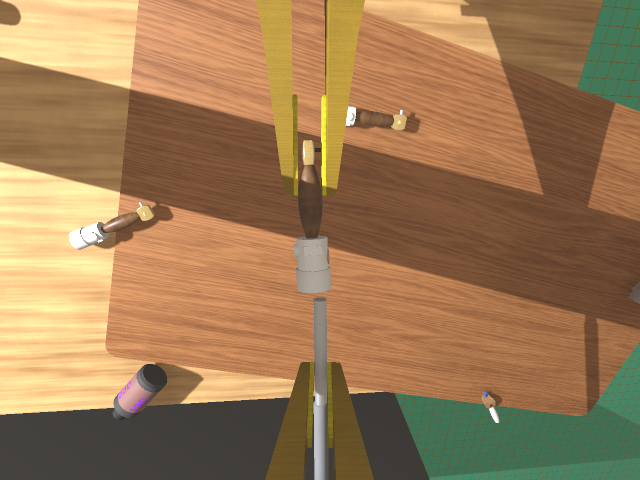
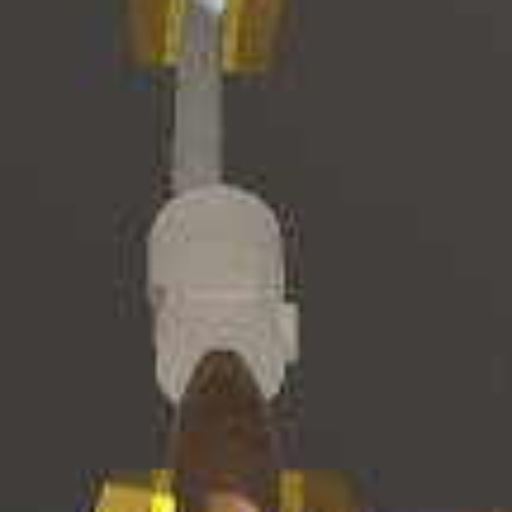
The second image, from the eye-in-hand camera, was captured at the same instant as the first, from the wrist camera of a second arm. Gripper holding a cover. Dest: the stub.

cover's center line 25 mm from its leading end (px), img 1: (311, 234)
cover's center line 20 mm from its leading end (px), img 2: (220, 346)
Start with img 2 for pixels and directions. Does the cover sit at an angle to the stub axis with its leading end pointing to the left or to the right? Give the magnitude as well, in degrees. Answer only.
2° left
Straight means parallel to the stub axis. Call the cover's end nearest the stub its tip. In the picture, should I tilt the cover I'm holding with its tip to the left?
No
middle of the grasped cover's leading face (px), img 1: (314, 288)
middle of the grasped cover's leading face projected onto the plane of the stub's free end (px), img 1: (314, 295)
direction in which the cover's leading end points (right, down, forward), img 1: [0.04, 0.99, 0.14]
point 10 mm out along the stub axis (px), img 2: (195, 226)
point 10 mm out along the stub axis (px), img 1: (320, 277)
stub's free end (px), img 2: (196, 181)
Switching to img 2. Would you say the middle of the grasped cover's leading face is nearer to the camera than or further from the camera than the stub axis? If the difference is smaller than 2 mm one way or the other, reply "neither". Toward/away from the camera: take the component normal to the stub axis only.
further
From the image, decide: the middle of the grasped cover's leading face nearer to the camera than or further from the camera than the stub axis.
further
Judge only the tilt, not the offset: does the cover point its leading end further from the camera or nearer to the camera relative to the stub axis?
nearer
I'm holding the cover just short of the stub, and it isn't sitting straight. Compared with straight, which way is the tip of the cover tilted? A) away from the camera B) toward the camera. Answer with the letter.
B
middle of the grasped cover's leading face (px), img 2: (215, 239)
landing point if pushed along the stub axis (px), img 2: (215, 226)
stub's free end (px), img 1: (320, 299)
